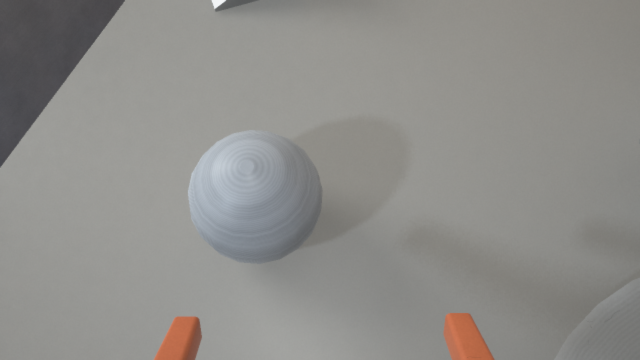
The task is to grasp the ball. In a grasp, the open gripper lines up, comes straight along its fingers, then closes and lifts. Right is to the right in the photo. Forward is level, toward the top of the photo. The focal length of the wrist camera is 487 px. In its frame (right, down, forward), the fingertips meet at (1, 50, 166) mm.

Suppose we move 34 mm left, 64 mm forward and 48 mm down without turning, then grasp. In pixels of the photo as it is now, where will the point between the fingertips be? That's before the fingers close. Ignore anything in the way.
(251, 207)

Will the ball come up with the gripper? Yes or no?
Yes

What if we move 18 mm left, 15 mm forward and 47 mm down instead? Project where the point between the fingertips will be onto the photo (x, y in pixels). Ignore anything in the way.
(282, 307)

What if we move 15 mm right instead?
(365, 326)

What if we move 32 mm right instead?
(415, 326)

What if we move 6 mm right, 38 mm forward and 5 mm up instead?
(338, 217)

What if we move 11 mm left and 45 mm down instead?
(297, 343)

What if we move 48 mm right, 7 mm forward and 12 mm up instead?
(469, 297)

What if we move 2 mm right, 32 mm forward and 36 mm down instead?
(326, 263)
